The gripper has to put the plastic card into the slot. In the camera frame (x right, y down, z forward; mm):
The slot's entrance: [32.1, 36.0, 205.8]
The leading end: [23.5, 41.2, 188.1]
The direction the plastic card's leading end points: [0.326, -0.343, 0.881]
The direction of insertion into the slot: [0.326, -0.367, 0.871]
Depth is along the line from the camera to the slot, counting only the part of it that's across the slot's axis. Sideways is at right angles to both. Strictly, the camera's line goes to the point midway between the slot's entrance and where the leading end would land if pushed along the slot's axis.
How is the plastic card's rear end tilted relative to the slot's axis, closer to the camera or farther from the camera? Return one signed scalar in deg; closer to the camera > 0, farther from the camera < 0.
1

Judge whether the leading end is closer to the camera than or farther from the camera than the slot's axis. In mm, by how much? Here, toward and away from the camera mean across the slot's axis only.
closer, 1.5 mm

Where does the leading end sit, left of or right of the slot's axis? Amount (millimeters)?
left, 2.6 mm
